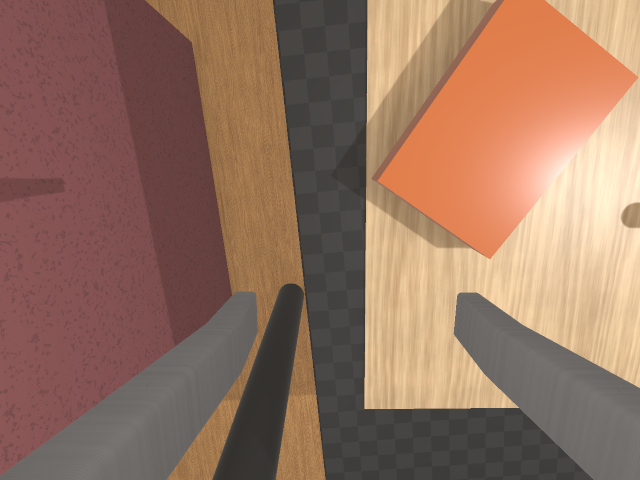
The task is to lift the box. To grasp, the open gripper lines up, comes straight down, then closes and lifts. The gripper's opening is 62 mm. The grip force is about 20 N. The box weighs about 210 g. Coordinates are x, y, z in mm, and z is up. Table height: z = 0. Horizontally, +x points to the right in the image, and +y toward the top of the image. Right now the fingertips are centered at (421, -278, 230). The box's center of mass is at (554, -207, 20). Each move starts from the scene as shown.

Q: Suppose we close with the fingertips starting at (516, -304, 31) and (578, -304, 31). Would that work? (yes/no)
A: no

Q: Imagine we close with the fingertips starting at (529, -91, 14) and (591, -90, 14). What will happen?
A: The fingers miss it, and close on air.
